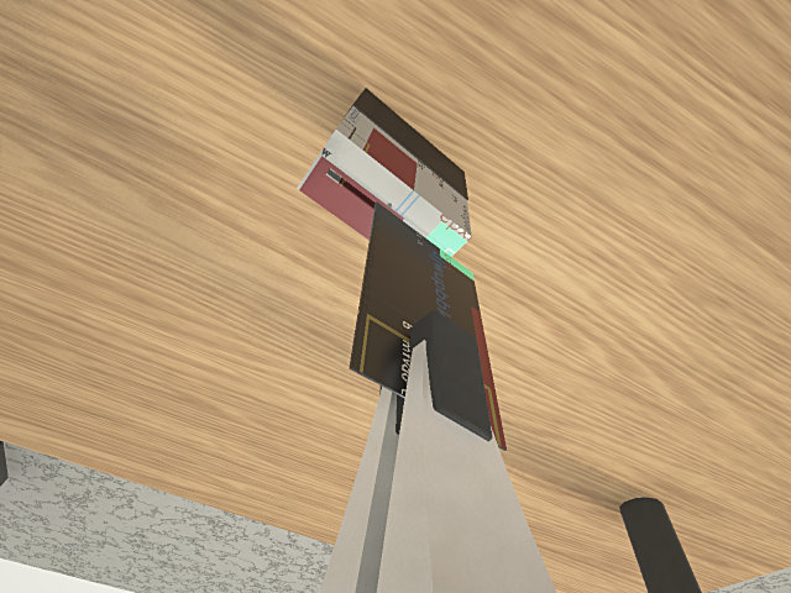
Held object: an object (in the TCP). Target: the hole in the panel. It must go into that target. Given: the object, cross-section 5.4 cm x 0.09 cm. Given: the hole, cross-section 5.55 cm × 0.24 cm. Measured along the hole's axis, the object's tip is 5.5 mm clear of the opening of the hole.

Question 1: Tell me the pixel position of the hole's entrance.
(383, 212)

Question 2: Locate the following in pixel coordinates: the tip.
(426, 239)

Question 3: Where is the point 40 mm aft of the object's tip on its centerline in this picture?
(429, 300)

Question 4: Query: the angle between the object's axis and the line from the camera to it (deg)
31.4°

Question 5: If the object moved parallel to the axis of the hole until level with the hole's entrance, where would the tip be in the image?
(427, 233)

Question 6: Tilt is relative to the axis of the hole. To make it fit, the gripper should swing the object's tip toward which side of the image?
Right

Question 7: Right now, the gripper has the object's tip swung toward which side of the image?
Left

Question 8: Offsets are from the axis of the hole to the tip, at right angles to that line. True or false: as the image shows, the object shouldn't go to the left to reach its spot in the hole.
False

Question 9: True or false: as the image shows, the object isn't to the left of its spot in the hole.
True

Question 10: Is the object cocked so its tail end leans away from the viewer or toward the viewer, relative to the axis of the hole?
Away

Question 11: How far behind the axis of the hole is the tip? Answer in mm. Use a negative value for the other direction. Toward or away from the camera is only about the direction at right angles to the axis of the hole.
6.6

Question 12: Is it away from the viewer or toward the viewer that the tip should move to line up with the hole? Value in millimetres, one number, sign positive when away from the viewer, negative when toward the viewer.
-6.6

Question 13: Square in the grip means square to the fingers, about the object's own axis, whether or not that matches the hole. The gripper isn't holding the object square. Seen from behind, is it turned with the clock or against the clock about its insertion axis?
It's turned against the clock.

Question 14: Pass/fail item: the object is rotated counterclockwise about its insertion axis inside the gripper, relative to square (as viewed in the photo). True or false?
True
